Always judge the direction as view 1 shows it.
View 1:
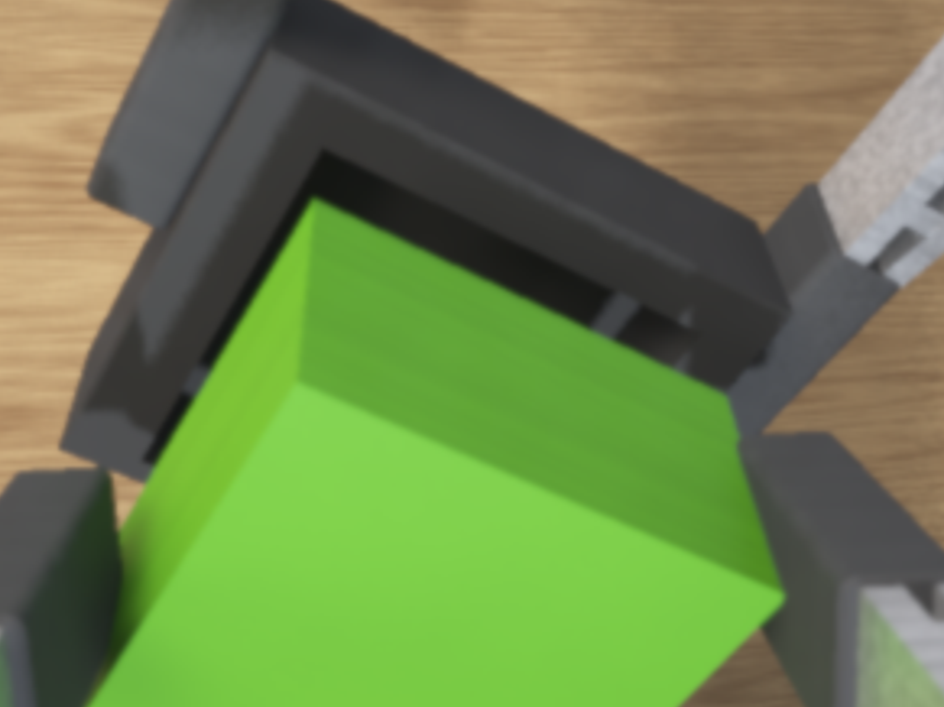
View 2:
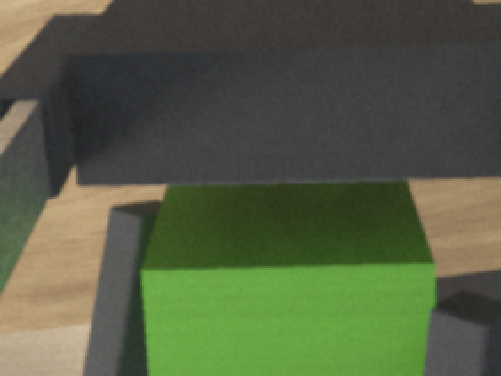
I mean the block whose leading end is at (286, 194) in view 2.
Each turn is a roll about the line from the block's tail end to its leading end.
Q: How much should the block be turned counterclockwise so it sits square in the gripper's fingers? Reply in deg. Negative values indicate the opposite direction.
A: 32

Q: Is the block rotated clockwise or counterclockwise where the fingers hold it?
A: clockwise
